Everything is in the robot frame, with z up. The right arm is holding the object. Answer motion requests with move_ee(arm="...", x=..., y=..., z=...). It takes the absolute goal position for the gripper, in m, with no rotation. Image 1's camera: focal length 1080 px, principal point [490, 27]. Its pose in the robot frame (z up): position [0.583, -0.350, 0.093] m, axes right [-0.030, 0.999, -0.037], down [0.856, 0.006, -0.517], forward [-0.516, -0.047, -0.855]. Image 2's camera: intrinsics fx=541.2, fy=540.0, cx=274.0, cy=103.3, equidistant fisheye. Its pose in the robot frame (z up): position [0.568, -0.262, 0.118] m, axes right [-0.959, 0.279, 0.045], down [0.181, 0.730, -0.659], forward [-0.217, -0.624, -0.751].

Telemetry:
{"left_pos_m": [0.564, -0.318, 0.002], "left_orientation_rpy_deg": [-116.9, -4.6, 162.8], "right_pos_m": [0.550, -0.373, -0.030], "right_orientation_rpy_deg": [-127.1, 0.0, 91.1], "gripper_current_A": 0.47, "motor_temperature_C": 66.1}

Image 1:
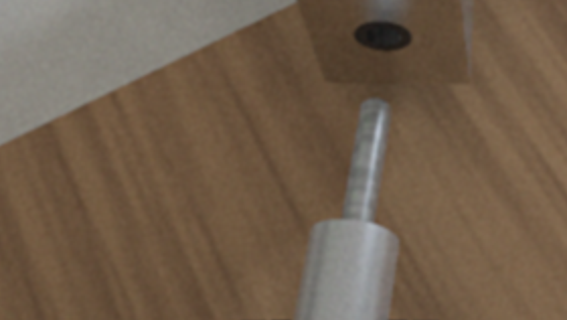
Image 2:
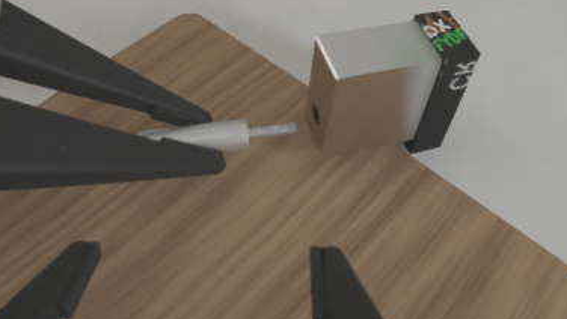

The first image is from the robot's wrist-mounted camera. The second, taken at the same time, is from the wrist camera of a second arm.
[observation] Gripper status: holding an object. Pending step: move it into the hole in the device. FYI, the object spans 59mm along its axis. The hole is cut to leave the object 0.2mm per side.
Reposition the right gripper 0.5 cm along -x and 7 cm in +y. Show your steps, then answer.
Now at [0.550, -0.373, -0.030]
Move by [-0.005, 0.070, 0.000]
x: 0.550 - 0.005 = 0.545
y: -0.373 + 0.070 = -0.303
z: -0.030 + 0.000 = -0.030
=> move_ee(arm="right", x=0.545, y=-0.303, z=-0.030)
